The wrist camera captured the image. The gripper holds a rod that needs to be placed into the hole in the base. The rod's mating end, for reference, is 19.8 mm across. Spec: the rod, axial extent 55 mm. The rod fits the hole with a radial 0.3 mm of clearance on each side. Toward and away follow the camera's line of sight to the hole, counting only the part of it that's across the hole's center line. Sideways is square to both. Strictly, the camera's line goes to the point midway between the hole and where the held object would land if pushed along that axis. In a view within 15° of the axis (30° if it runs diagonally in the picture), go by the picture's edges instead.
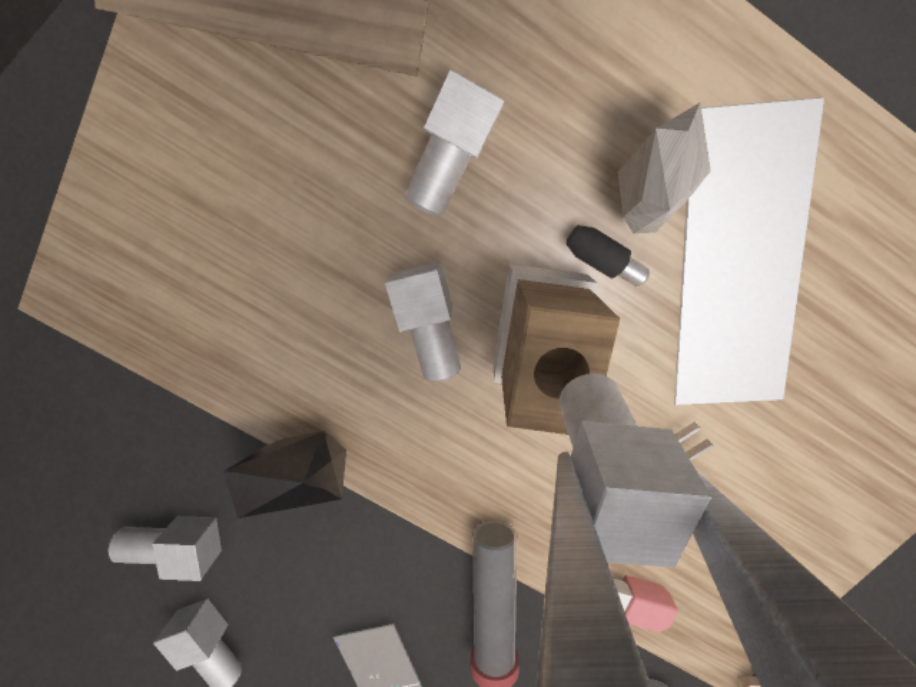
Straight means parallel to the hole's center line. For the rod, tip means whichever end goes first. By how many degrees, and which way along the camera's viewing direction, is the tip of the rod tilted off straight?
11° toward the camera
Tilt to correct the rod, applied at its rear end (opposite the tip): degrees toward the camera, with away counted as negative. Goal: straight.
11°
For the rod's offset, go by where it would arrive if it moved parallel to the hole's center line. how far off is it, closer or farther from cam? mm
farther, 2.9 mm
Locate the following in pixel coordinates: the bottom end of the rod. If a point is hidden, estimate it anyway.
(588, 395)
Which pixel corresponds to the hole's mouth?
(561, 373)
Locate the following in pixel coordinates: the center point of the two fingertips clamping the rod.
(614, 455)
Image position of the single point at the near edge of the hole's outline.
(550, 350)
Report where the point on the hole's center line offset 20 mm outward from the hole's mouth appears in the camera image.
(571, 395)
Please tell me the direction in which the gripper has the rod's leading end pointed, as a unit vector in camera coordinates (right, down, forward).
[-0.01, -0.49, 0.87]
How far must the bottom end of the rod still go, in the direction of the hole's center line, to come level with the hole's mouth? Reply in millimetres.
18.9 mm
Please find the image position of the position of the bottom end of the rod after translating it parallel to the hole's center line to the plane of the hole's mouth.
(577, 374)
